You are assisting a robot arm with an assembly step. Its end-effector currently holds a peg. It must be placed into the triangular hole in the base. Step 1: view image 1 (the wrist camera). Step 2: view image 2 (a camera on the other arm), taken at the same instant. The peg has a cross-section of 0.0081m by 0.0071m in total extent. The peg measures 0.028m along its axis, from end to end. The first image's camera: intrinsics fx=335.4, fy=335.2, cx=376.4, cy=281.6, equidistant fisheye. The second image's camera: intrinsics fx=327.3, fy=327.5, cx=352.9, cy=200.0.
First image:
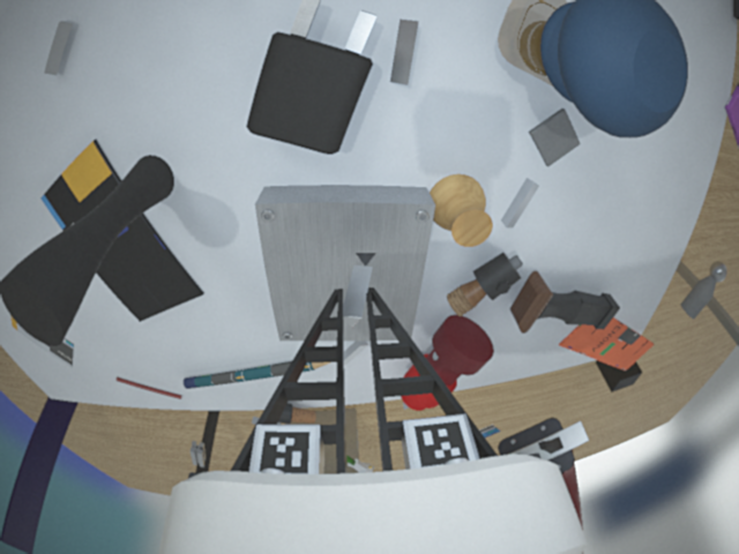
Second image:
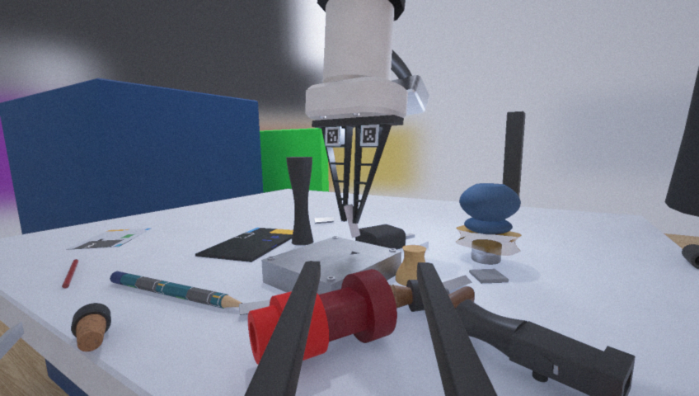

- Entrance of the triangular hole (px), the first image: (365, 258)
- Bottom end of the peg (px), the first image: (363, 269)
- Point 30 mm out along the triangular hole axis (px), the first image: (369, 300)
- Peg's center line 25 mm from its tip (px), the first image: (353, 313)
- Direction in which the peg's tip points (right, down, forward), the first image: [0.14, -0.71, 0.69]
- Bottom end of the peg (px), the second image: (355, 236)
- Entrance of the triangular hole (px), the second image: (354, 252)
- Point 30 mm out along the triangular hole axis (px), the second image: (353, 219)
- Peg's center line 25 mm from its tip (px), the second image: (348, 208)
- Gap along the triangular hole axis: 14 mm
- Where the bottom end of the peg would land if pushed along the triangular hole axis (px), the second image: (355, 251)
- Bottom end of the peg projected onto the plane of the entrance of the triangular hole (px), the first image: (362, 251)
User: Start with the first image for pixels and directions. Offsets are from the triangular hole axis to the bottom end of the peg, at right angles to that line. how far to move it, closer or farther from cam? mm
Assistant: farther, 4 mm
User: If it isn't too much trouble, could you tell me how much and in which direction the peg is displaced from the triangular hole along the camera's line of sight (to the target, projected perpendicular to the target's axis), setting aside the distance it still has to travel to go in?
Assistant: 4 mm toward the camera
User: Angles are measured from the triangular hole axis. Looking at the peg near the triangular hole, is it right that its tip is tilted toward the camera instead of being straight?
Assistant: Yes
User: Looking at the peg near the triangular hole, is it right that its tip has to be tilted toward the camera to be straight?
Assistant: No
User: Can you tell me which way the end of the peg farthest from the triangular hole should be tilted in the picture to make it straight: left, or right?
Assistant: Right
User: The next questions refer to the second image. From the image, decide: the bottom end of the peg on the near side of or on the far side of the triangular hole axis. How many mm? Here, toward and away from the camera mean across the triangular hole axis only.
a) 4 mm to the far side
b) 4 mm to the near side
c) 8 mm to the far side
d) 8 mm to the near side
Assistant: a
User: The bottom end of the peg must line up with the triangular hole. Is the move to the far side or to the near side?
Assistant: Near side
